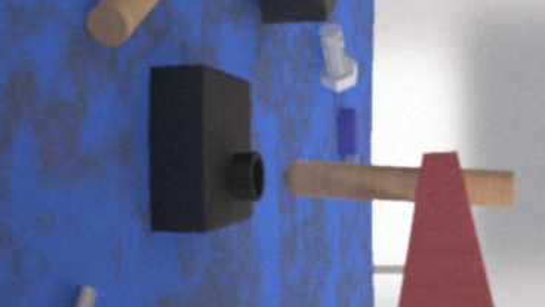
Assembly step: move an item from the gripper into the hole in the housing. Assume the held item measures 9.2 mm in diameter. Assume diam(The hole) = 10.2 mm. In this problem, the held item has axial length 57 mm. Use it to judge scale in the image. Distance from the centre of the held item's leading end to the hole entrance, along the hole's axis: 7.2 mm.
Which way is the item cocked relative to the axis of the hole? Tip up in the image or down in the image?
up
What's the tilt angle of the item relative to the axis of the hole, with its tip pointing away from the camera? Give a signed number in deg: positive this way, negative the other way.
0
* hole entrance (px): (258, 176)
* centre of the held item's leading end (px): (284, 177)
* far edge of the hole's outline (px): (263, 176)
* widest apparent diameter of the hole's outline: 40 px
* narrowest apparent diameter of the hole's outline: 12 px
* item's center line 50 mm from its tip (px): (483, 187)
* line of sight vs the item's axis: 75°
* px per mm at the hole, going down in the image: 3.9
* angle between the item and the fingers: 86°
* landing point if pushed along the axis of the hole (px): (257, 177)
